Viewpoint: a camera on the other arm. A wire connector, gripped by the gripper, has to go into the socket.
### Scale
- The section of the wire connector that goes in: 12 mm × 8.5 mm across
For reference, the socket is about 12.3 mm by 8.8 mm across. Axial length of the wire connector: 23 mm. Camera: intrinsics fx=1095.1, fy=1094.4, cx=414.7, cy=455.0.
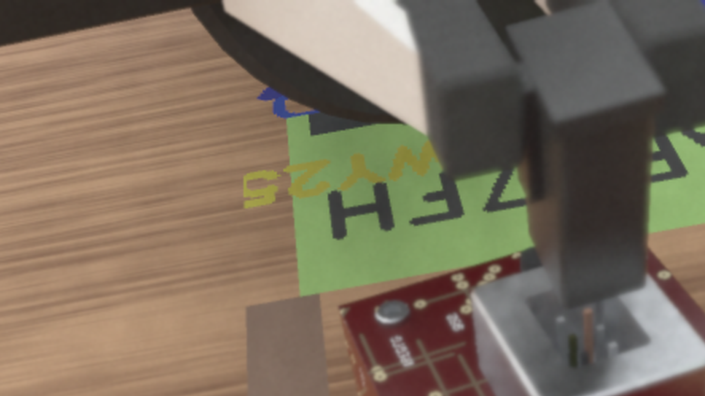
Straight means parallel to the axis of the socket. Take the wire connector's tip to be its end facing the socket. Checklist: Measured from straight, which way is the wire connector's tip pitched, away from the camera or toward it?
The tip is pitched 9° away from the camera.

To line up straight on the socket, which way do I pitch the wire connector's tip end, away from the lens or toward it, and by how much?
Toward the lens, 9°
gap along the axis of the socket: 4.5 mm

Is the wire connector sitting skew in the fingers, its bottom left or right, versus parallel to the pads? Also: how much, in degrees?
right, 4°
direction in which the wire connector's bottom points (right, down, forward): [0.14, 0.57, 0.81]

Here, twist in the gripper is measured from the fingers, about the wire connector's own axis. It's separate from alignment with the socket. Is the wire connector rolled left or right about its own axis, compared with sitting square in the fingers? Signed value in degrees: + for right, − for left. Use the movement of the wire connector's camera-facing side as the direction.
0
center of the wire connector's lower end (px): (585, 259)
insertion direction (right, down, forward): [0.13, 0.69, 0.71]
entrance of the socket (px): (586, 320)

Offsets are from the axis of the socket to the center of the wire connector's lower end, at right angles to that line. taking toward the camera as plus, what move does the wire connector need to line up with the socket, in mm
+4.0 mm

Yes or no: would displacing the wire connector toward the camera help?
Yes
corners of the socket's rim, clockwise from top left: (522, 298), (601, 274), (654, 343), (569, 370)
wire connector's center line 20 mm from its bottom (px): (582, 89)
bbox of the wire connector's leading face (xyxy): [526, 208, 648, 313]

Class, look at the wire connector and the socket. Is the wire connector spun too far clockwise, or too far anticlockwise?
clockwise

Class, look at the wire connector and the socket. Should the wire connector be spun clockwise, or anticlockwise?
anticlockwise

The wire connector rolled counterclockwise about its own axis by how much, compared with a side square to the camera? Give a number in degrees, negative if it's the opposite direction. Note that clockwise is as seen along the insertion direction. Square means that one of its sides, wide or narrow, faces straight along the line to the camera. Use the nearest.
+18
